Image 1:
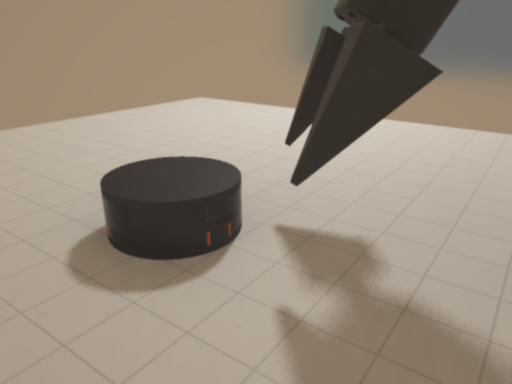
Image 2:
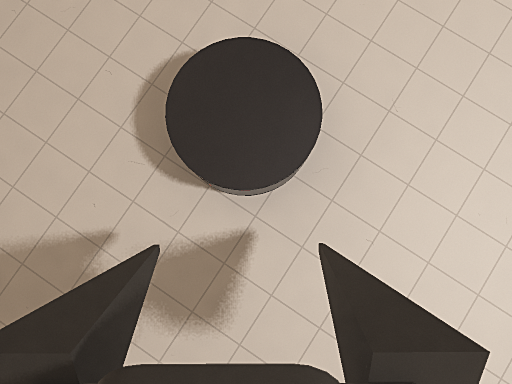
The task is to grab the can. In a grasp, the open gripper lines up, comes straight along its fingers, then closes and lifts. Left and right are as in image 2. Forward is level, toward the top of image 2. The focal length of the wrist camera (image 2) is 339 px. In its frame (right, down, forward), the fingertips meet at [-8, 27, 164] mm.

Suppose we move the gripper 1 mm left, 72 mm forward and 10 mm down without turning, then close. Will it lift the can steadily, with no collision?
No.

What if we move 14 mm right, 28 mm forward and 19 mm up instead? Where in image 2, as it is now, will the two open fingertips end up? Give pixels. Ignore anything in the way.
[180, 184] and [357, 183]

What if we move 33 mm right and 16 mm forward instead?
[227, 214] and [385, 213]

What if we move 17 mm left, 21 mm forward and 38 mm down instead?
[151, 209] and [278, 208]

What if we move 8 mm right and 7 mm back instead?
[175, 262] and [335, 261]
